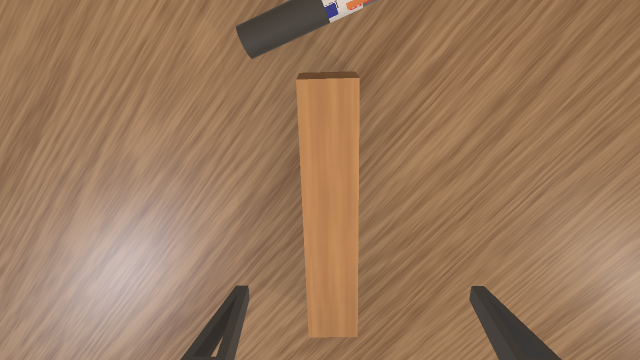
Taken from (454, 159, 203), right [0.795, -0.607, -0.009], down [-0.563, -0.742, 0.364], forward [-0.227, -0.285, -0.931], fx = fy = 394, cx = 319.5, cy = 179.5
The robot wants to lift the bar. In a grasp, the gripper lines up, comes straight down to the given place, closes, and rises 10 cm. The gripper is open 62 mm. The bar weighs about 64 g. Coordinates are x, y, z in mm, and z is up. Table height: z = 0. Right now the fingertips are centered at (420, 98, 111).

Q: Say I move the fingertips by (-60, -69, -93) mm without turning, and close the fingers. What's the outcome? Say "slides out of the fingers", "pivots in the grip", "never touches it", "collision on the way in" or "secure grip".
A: secure grip

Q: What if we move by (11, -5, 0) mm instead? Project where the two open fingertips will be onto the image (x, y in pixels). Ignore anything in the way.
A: (289, 283) and (513, 283)

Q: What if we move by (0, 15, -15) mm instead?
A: (225, 229) and (428, 229)
